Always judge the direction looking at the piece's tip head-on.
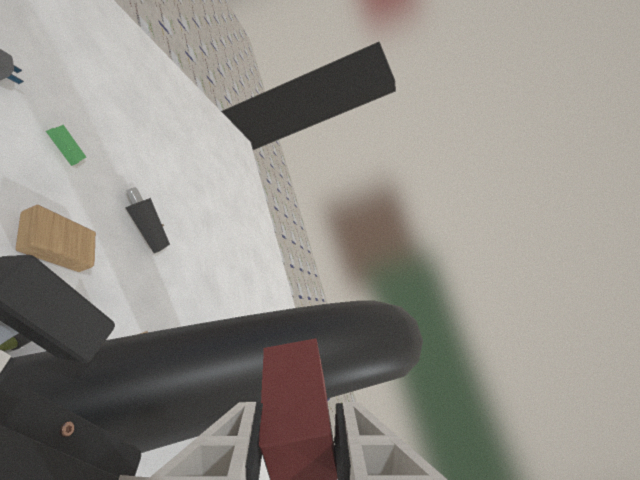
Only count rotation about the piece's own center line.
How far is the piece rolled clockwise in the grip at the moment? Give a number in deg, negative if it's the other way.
+10
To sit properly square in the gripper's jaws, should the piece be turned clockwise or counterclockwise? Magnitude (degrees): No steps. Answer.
10° counterclockwise
